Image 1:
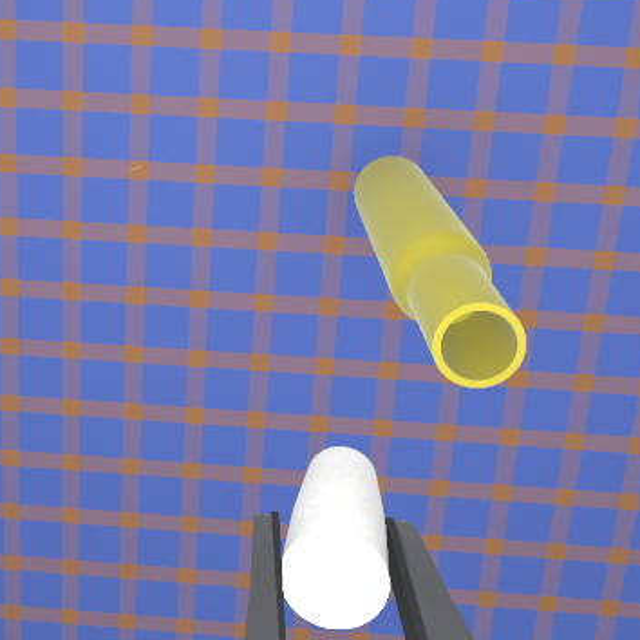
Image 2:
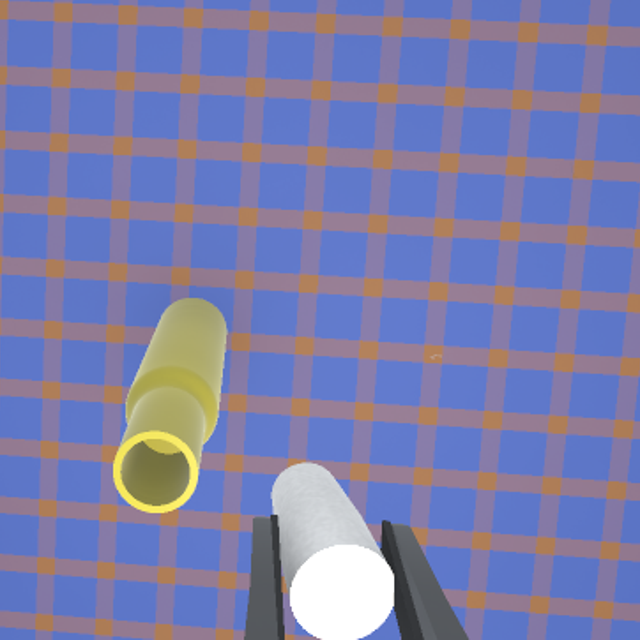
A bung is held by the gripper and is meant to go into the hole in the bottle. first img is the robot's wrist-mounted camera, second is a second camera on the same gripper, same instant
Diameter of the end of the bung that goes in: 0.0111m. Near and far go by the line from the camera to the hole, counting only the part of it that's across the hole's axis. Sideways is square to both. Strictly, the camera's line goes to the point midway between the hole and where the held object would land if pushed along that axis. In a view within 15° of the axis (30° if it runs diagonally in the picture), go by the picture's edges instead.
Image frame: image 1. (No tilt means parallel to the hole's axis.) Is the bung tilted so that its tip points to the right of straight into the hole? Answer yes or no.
yes

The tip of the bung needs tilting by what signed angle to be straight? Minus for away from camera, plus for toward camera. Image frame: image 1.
+6°

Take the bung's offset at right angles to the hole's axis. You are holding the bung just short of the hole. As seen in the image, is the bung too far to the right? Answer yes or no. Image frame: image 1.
No

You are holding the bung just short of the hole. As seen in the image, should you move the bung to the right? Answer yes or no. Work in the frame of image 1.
Yes

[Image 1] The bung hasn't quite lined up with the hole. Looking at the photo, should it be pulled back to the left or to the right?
It should be pulled back to the right.
